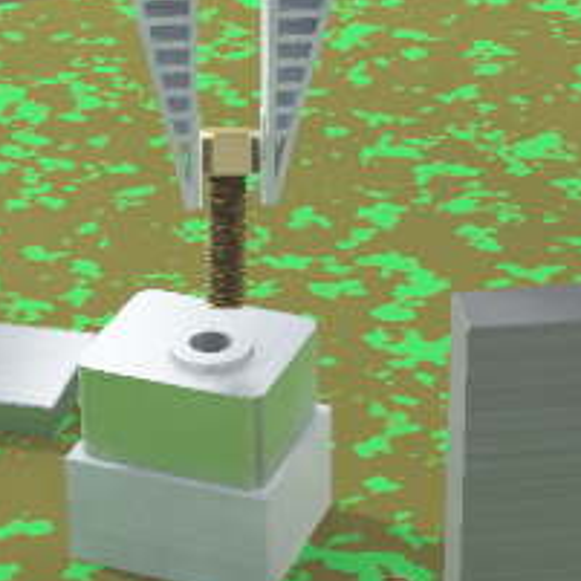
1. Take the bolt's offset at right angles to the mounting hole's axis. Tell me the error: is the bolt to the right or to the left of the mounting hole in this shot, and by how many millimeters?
To the right, 3.8 millimeters

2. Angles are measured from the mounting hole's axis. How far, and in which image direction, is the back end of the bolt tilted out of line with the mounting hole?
2° to the right

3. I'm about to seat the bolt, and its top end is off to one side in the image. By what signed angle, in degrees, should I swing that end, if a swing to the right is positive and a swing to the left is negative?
-2°

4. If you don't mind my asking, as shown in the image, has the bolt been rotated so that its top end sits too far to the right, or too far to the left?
Its top end sits 2° too far to the right.

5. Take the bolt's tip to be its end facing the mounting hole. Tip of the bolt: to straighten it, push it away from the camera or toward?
Away

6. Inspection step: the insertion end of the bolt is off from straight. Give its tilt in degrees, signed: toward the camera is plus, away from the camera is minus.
17°
